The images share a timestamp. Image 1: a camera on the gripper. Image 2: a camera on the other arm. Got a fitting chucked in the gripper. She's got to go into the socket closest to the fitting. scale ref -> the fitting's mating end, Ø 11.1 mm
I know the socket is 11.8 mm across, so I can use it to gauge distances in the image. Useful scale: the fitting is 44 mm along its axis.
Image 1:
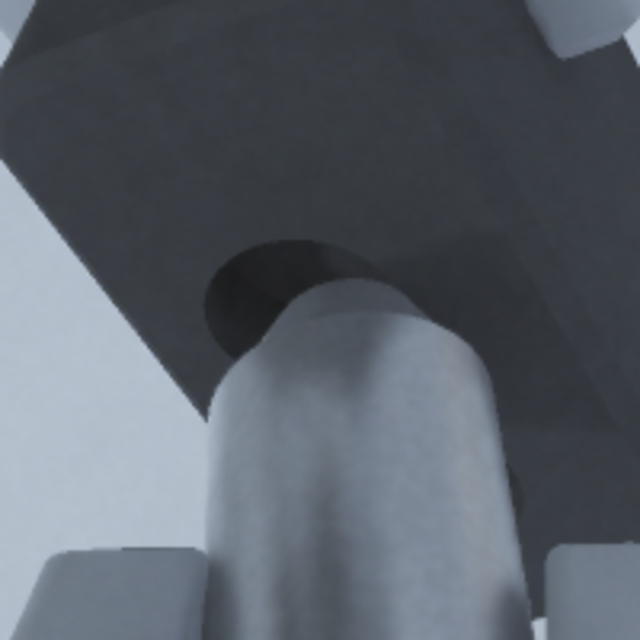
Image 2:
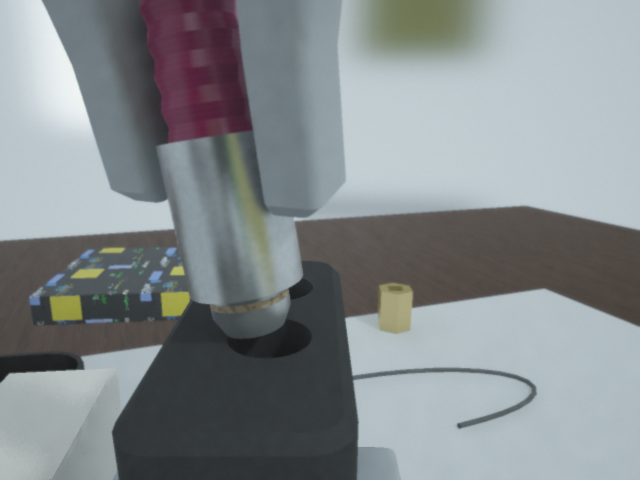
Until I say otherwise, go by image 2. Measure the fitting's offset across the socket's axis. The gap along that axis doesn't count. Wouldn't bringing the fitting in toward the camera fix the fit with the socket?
Yes
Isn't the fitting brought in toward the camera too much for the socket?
No
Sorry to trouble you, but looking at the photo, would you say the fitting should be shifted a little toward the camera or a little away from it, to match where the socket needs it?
toward
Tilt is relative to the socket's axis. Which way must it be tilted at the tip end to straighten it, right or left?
left
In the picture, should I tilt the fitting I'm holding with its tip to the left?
Yes
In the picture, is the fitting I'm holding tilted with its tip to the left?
No
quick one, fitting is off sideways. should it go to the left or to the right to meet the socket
to the right
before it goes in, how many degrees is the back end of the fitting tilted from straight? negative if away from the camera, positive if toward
-5°
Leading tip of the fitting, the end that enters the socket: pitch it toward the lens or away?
Away
